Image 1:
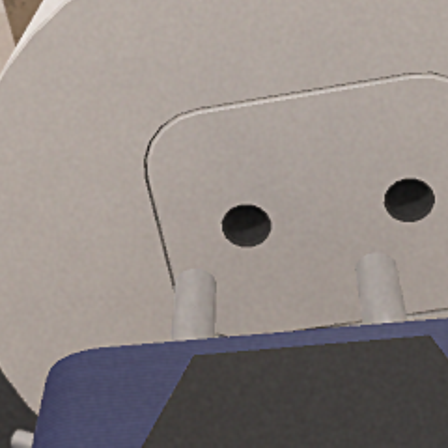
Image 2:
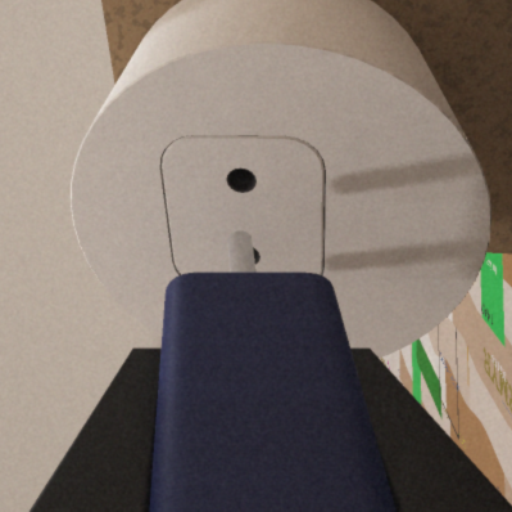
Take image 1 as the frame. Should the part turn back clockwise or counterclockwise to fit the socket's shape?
counterclockwise

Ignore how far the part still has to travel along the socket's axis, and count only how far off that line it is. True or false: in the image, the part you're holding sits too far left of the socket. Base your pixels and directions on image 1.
True

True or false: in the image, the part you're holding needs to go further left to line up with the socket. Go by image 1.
False

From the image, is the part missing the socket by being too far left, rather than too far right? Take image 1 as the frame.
Yes

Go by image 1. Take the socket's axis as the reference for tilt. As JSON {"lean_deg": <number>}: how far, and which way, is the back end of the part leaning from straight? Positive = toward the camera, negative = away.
{"lean_deg": -8}
